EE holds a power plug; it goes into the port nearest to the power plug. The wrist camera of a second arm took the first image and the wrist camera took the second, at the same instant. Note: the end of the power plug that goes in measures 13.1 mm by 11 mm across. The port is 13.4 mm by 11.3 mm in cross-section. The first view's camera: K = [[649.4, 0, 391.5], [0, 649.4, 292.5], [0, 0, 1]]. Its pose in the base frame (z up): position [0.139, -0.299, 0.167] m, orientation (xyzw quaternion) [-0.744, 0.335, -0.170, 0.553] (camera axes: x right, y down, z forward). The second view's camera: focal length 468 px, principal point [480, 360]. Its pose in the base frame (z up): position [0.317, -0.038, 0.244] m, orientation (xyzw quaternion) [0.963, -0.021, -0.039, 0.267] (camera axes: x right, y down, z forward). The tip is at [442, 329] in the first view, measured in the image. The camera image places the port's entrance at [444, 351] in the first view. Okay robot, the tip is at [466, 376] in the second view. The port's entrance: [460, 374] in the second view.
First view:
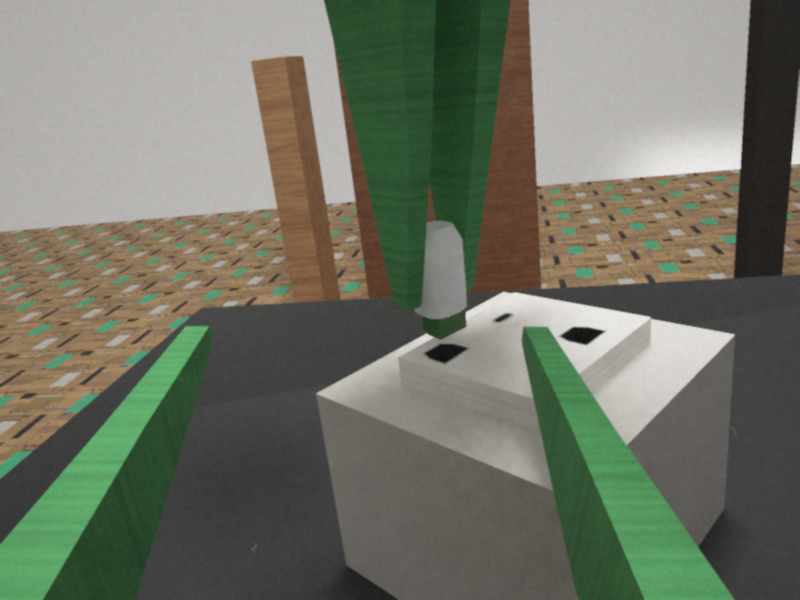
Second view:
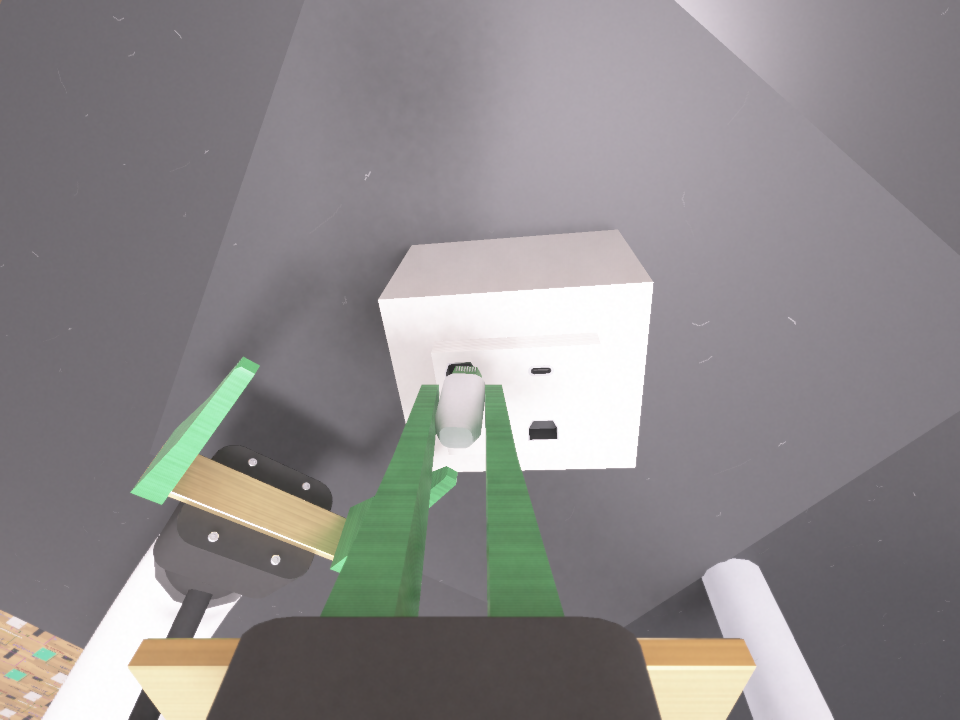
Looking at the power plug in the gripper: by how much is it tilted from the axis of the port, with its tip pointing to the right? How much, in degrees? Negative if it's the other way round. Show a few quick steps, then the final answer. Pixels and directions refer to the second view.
Tip at [466, 376]
30 mm back along its center line: [458, 422]
If it were straight, that would be at [459, 420]
The difference has a component of 0.6 px to the left
At about 2.65 px/mm, that's 0.6 / 2.65 = 0.2 mm
Its rear end leans asin(0.2 / 30) = 0° that way
=> 0
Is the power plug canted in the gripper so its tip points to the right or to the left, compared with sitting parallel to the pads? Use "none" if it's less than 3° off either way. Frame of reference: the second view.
right
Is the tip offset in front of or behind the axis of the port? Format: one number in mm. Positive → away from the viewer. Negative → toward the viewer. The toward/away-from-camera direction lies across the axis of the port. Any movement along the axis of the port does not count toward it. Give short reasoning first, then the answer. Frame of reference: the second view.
The second view: tip at [466, 376], port at [460, 374]
The first view: tip at [442, 329], port at [444, 351]
Let g be the gap along the axis, d the offset away from the second view's camera, and s the offset to the right in the second view
s ≈ 2.7 mm
In the second view it looks 0.5 mm out along the axis: 0.55 g + 0.83 d - 0.01 s = 0.5
In the first view it looks 8.0 mm out along the axis: 0.91 g - 0.35 d + 0.23 s = 8.0
Solving: g = 6.7 mm, d = -3.8 mm
=> -3.8
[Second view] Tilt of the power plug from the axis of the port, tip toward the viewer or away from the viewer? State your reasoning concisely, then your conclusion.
If it were straight, the power plug would be seen about 34° from end-on
It's seen about 36° from end-on
Its rear end leans 36 - 34 = 2° away from the viewer, so its tip points toward the viewer
=> toward
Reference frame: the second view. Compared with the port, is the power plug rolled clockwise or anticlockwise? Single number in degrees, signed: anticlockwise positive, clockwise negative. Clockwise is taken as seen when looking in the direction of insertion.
-6
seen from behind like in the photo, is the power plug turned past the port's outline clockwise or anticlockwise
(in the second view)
clockwise
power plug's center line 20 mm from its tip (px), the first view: [438, 277]
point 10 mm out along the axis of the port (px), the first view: [442, 326]
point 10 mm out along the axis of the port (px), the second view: [458, 387]
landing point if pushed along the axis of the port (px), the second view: [468, 368]
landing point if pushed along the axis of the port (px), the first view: [444, 346]
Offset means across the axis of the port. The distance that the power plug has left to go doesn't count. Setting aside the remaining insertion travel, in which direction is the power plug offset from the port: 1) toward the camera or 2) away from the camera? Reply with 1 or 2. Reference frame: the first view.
2
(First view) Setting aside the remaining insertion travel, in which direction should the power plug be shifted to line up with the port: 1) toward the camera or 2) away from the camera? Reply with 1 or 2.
1
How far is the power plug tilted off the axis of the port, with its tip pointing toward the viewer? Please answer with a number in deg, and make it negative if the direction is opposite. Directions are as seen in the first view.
-2
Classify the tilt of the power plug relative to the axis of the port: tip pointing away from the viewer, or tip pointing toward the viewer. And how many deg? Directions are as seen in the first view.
away, 2°
